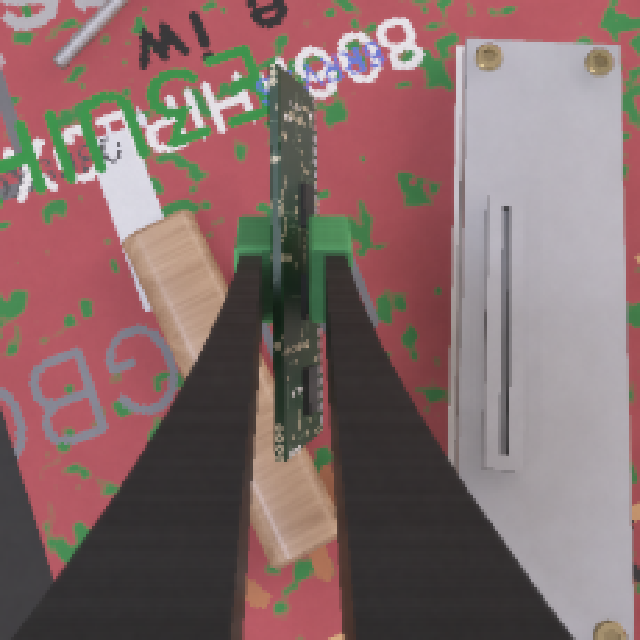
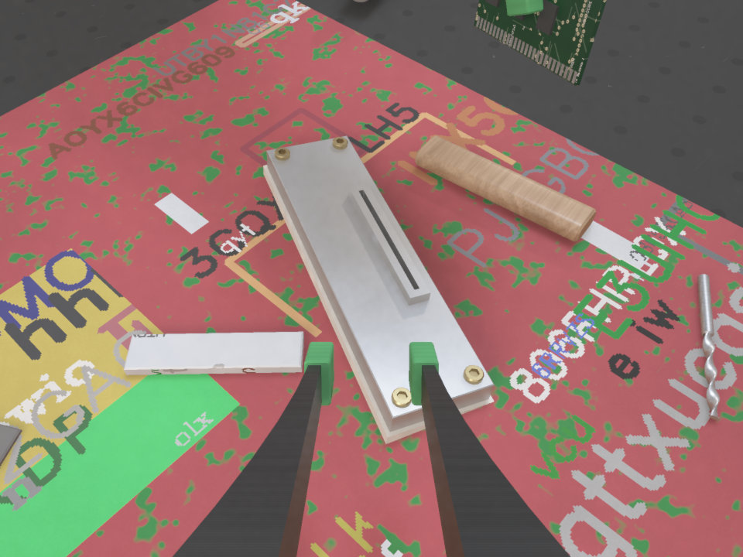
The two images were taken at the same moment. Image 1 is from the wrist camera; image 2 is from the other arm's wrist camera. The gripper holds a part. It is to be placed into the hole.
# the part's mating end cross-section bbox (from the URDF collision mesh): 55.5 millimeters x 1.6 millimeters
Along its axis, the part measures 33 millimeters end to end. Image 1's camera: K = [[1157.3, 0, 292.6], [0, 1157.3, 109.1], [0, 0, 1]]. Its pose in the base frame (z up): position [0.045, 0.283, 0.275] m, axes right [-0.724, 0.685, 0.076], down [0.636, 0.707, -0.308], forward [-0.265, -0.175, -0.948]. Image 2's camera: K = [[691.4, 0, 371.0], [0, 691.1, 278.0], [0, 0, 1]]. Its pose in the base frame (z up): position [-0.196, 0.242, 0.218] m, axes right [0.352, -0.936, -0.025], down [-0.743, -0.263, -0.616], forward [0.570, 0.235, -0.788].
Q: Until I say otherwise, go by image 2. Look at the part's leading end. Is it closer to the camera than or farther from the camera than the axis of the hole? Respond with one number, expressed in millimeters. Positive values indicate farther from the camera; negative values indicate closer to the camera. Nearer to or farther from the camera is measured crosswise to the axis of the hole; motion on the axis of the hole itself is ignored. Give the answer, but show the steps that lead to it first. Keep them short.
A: Leading end at (522,53), hole at (387,236)
Gap along the axis ≈ 73.0 mm
Pushed straight in, it lands at (477,212)
Its miss has a component of 42.4 px farther from the camera
Scale that way ≈ 1.74 px/mm
Offset = 42.4 / 1.74 = 24.4 mm
Final answer: 24.4

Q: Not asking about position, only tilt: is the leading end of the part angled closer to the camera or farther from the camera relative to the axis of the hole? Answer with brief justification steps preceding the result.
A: If it were straight, the part would be seen about 61° from end-on
It's seen about 74° from end-on
Its back end leans 74 - 61 = 13° farther from the camera, so its leading end points closer to the camera
Final answer: closer

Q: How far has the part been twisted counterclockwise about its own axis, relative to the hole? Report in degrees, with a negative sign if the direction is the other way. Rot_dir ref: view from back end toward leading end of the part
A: 4
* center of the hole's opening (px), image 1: (505,326)
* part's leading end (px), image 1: (314,260)
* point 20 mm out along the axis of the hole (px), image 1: (518,313)
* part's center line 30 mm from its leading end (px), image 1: (280,258)
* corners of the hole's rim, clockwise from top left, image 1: (501,206), (511,207), (509,454), (499,453)
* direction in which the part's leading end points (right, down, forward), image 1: [0.18, 0.14, 0.97]
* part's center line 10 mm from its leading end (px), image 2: (530,22)
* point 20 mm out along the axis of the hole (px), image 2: (392,199)
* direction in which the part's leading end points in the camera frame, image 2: [-0.13, 0.80, 0.59]
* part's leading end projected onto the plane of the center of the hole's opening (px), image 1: (322,322)
